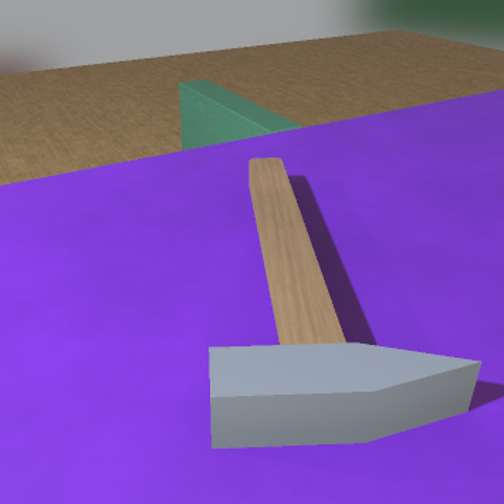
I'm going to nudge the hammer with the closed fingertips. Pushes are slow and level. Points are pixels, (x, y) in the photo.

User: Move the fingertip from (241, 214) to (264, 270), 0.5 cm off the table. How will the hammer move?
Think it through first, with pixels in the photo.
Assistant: In the photo, it goes mostly down.
The center of mass is at (311, 367). Projected to the push's height, it's at (310, 382).
The push's line passes through the center of mass.
Pushing down, through the center of mass, slides it with almost no turn.
Answer: It slides along with almost no turn.
